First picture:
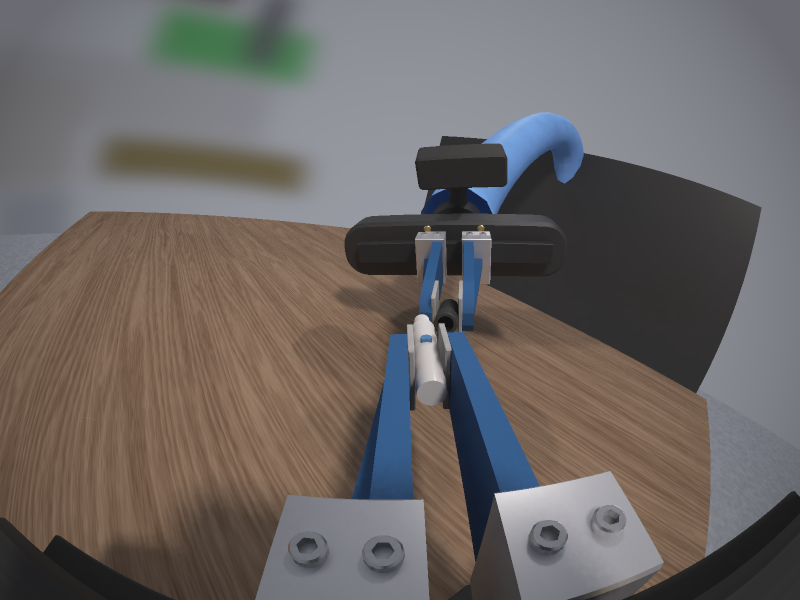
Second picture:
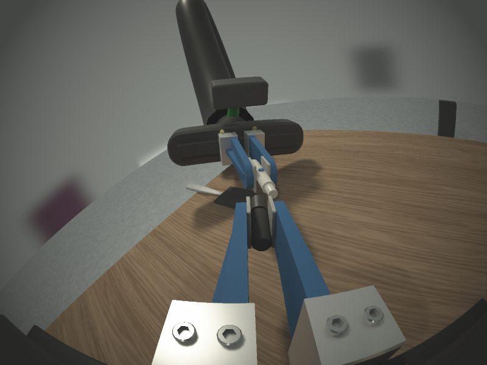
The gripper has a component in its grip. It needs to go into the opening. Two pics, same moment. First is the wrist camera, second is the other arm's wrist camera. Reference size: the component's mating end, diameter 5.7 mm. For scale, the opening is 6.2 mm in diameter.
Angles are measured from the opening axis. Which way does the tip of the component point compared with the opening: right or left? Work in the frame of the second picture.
Right

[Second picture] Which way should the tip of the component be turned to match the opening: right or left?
Left

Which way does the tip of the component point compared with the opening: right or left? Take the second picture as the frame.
Right

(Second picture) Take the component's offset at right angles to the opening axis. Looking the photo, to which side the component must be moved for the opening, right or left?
Left

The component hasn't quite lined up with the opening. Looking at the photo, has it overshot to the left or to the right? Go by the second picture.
It has overshot to the right.

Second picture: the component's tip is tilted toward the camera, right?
yes
